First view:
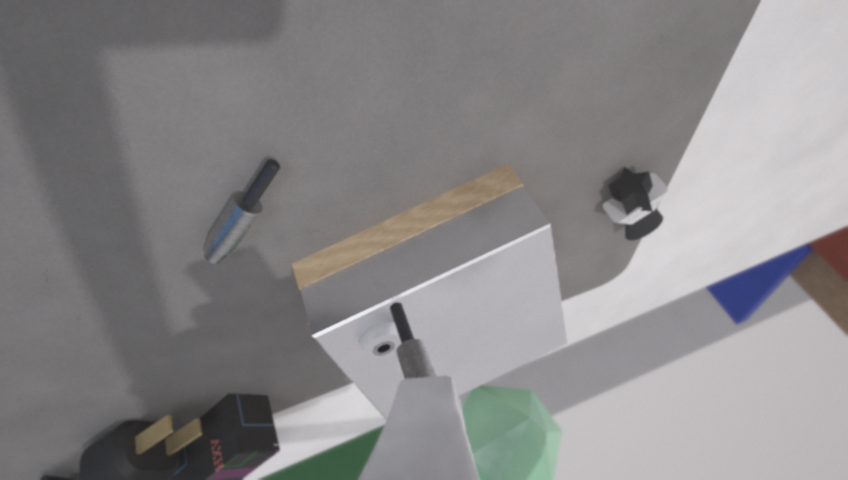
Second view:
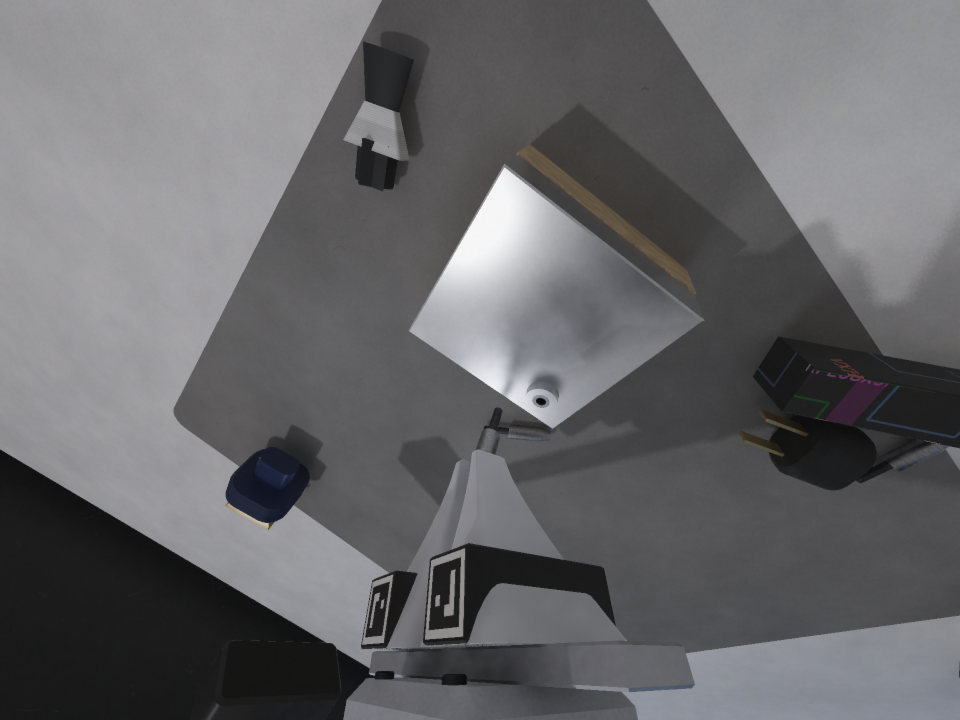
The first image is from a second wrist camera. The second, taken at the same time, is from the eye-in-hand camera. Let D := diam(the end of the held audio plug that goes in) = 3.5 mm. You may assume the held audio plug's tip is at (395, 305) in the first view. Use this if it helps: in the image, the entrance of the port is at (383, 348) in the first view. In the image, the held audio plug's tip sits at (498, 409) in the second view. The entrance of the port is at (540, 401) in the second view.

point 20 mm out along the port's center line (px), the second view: (531, 440)
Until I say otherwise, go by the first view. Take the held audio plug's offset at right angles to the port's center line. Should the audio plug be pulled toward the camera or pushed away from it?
pushed
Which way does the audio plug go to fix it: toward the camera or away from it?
Away from the camera, 18 mm.
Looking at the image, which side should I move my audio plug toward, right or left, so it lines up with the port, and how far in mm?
Left, 7 mm
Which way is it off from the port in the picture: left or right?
Right
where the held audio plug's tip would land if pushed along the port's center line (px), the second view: (498, 409)
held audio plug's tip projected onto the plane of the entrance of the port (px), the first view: (395, 304)
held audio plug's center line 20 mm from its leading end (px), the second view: (487, 447)
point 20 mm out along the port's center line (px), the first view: (404, 408)
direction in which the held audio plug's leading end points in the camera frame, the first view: [-0.31, -0.68, 0.66]
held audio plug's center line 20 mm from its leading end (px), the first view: (417, 368)
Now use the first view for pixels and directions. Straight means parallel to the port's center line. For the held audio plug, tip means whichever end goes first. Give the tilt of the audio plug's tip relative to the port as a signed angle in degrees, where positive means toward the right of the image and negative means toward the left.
+2°
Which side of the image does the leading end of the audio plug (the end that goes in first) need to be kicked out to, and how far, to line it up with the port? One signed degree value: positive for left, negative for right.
2°
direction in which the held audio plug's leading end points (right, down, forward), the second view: [0.26, -0.60, 0.76]
